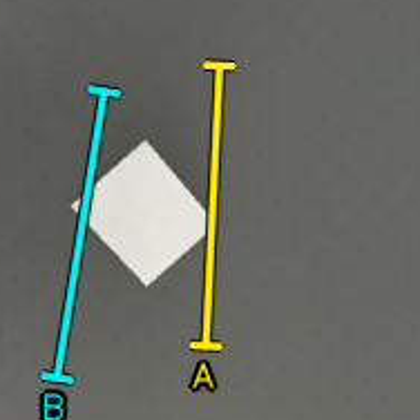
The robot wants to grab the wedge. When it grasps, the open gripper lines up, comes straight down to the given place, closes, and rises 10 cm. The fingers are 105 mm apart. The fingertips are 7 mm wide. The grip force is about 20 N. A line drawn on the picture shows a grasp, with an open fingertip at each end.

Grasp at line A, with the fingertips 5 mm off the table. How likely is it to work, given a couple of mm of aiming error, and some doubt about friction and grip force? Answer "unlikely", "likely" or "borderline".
unlikely
